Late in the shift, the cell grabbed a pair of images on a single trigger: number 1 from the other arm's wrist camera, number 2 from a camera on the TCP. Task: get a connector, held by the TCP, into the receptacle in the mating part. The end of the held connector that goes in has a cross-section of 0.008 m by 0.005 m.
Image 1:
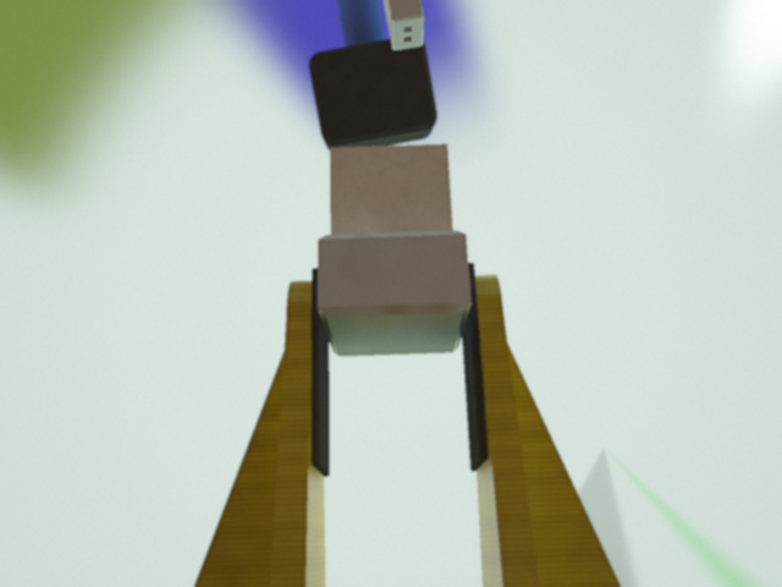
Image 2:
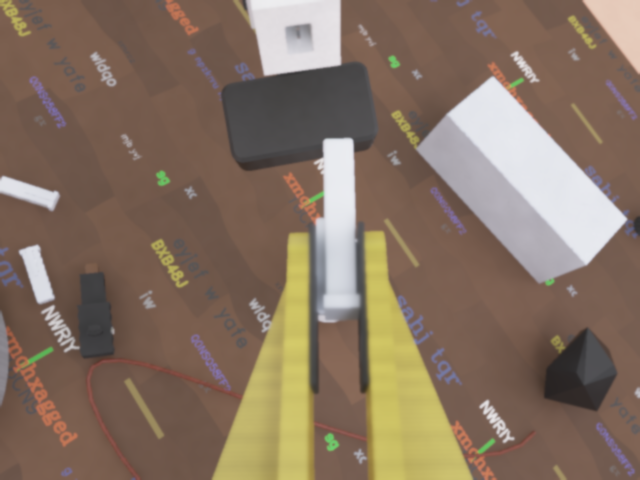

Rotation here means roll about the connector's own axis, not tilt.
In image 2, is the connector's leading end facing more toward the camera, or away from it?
away
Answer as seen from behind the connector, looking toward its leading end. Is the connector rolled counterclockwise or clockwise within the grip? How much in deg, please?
0°
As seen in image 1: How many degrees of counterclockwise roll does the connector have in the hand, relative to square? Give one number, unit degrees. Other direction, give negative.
0
